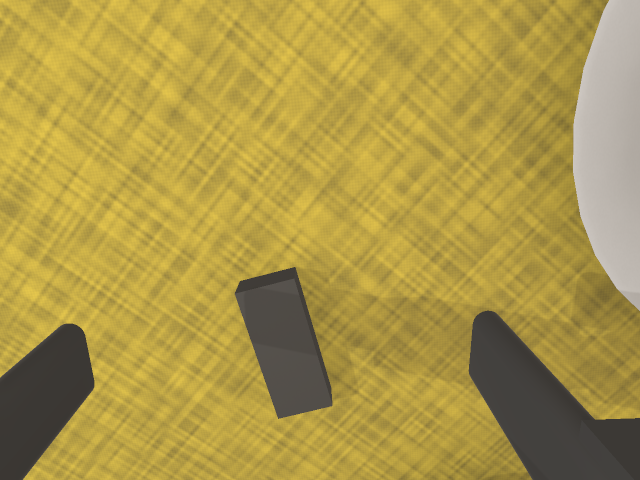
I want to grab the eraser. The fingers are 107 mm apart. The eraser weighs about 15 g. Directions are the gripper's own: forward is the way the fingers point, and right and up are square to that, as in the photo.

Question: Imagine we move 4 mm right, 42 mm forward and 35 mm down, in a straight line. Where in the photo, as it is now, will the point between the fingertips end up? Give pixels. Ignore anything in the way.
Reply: [302, 372]

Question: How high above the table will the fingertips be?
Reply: 16 mm

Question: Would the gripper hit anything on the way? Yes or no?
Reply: No

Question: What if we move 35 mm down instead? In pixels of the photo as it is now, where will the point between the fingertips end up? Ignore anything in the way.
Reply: [287, 453]

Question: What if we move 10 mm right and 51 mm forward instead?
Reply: [316, 283]
